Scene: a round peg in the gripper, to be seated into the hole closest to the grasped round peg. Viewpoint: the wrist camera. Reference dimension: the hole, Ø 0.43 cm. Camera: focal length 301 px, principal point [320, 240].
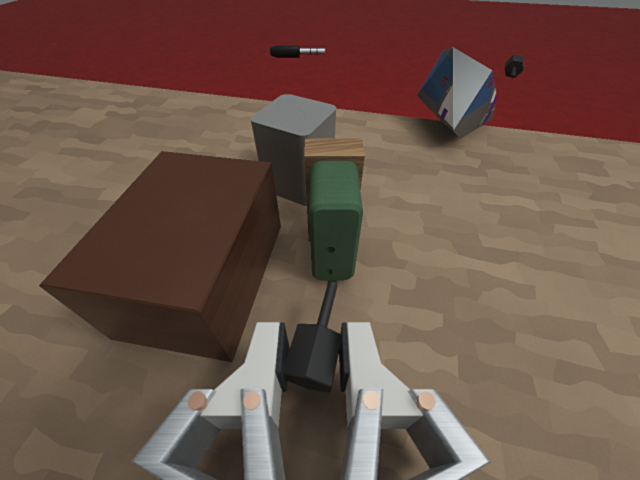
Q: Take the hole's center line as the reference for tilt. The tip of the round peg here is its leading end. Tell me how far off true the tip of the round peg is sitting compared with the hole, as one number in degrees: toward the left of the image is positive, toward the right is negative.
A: -15°
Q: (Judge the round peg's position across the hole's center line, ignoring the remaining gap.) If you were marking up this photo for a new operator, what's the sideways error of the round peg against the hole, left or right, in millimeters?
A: Right, 1 mm
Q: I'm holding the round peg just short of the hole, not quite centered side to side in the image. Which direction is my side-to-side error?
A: Rightward.
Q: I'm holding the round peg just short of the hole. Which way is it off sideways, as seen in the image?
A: Right.
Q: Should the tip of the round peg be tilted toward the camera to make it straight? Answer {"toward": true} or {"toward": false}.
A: {"toward": false}
